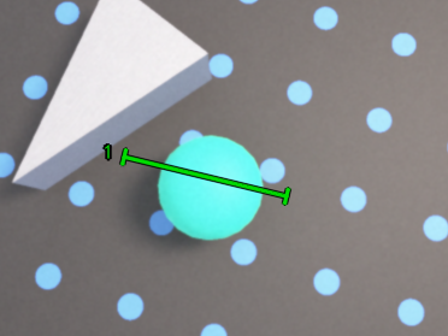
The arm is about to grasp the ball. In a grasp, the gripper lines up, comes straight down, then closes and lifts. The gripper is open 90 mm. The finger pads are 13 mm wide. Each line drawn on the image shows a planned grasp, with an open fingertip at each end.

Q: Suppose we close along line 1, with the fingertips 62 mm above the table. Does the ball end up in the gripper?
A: No
